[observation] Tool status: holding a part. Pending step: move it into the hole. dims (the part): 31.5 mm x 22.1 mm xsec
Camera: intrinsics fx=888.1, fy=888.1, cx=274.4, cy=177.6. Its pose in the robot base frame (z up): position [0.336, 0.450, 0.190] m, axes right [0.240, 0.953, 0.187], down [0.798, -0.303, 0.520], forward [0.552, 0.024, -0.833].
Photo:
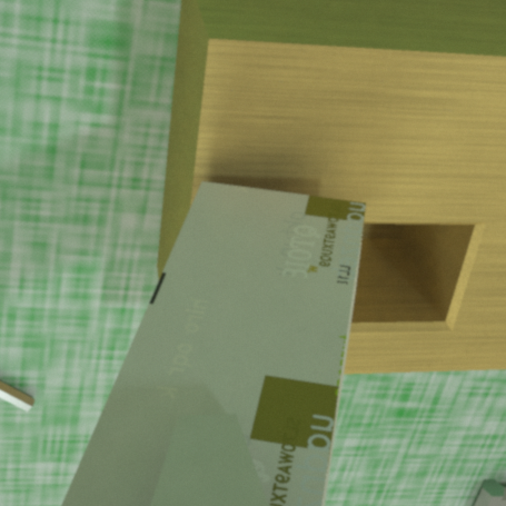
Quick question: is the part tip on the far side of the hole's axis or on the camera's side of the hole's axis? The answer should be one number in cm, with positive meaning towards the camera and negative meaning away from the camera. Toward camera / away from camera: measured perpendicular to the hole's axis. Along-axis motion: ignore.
2.83

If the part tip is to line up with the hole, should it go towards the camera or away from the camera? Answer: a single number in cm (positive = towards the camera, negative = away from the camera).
-2.83

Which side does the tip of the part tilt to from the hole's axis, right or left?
right

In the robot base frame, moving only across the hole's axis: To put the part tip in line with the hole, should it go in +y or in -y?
+y

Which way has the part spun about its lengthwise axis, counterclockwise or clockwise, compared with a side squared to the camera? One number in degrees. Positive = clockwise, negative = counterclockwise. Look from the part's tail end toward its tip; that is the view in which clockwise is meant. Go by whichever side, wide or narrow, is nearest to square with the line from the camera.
-10

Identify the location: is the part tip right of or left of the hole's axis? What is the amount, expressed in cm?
left, 1.70 cm

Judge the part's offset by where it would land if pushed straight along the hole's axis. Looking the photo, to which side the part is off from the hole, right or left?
Left

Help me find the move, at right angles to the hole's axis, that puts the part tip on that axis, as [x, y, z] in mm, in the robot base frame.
[26.5, 19.6, 0.0]

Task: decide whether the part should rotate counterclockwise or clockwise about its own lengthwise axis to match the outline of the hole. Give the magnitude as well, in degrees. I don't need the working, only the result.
clockwise, 6 deg

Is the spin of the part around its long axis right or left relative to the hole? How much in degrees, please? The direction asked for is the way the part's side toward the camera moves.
left, 6 deg

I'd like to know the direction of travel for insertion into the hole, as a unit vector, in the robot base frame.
[0.00, 0.00, -1.00]

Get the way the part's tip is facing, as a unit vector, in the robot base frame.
[0.06, 0.34, -0.94]
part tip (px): [280, 238]
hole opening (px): [385, 279]
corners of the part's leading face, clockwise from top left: [201, 181], [366, 202], [355, 292], [202, 270]
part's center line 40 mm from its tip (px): [239, 388]
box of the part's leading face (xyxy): [201, 181, 366, 292]
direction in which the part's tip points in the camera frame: [0.17, -0.54, 0.82]
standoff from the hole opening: 0.89 cm
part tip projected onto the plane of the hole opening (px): [272, 213]
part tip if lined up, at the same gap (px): [397, 305]
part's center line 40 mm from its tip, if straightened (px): [329, 383]
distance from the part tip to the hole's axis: 3.30 cm
